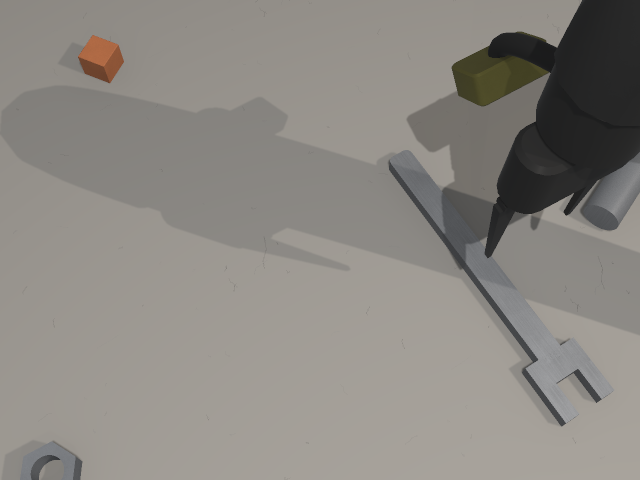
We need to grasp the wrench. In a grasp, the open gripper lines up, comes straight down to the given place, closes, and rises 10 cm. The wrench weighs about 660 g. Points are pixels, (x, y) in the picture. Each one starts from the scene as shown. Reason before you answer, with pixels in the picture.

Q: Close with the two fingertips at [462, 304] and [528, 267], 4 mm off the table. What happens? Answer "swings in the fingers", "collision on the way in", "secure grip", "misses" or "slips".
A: Way in: clear.
The fingers overlap it by 9 mm from their tips.
Width at the pads: 21 mm
Once gripped, the pads press on it head-on.
Weight: about 660 g
Center of mass: [495, 286], 1 mm horizontally from the middle of where it's gripped
The pads can hold that.
Answer: secure grip

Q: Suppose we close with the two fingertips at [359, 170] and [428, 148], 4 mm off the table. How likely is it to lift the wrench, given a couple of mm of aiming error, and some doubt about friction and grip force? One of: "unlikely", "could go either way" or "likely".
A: Way in: clear.
The fingers overlap it by 9 mm from their tips.
They only catch its edge, so the first finger pushes it aside.
Answer: unlikely

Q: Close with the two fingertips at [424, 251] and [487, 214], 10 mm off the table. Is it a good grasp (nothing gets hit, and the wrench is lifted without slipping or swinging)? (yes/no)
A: Way in: clear.
The fingers overlap it by 3 mm from their tips.
Width at the pads: 21 mm
Once gripped, the pads press on it head-on.
Weight: about 660 g
Center of mass: [495, 286], 55 mm horizontally from the middle of where it's gripped
That's more twist than the pads can resist.
Answer: no

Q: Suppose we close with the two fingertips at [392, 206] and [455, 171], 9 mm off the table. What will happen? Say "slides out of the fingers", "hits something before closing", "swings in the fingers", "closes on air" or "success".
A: Way in: clear.
The fingers overlap it by 4 mm from their tips.
Width at the pads: 21 mm
Once gripped, the pads press on it head-on.
Weight: about 660 g
Center of mass: [495, 286], 104 mm horizontally from the middle of where it's gripped
That's more twist than the pads can resist.
Answer: swings in the fingers

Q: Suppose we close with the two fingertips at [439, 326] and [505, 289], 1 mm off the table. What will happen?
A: Way in: a finger hits the wrench at [507, 282].
Answer: A finger hits the wrench on the way in.

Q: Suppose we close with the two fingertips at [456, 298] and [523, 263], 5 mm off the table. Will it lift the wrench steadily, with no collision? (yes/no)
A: Way in: clear.
The fingers overlap it by 8 mm from their tips.
Width at the pads: 21 mm
Once gripped, the pads press on it about 5° from head-on.
Weight: about 660 g
Center of mass: [495, 286], 6 mm horizontally from the middle of where it's gripped
The pads can hold that.
Answer: yes

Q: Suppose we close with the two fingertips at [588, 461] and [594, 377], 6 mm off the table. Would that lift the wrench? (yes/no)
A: Way in: a finger hits the wrench at [594, 374].
Answer: no

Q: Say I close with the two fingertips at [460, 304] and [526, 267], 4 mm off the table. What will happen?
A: Way in: clear.
The fingers overlap it by 9 mm from their tips.
Width at the pads: 21 mm
Once gripped, the pads press on it head-on.
Weight: about 660 g
Center of mass: [495, 286], 2 mm horizontally from the middle of where it's gripped
The pads can hold that.
Answer: It's held firmly, and lifts cleanly.
